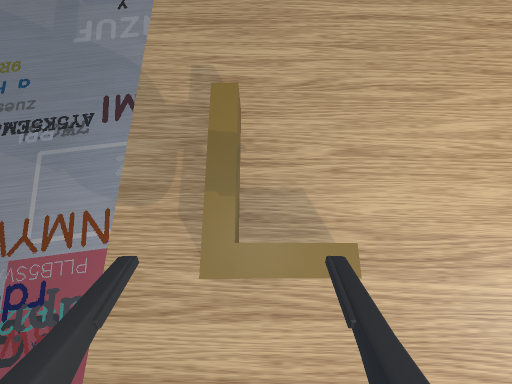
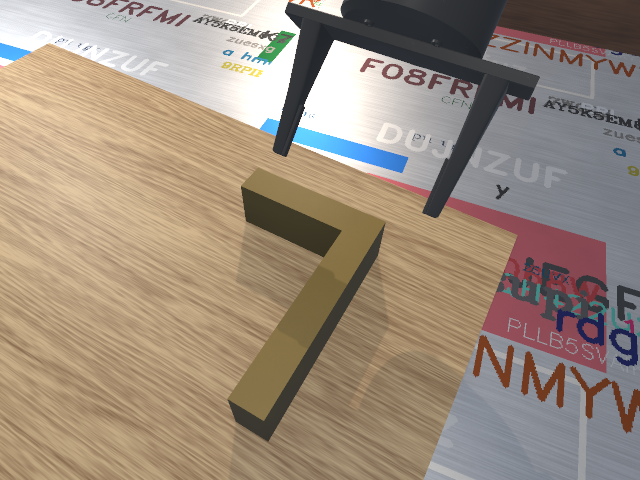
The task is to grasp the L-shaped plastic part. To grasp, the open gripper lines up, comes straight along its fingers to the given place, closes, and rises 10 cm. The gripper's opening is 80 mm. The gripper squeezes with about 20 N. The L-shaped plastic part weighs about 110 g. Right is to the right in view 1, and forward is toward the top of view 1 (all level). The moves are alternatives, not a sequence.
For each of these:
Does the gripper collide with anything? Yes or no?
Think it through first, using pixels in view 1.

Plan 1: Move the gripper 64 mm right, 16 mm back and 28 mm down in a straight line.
Path of the gripper's tip: (232, 258) to (357, 290)
Height above the table: 62 mm to 34 mm
Nothing is in the way.
Answer: No

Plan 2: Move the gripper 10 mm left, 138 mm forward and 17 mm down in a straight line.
Path of the gripper's tip: (232, 258) to (225, 42)
Height above the table: 62 mm to 45 mm
Nothing is in the way.
Answer: No
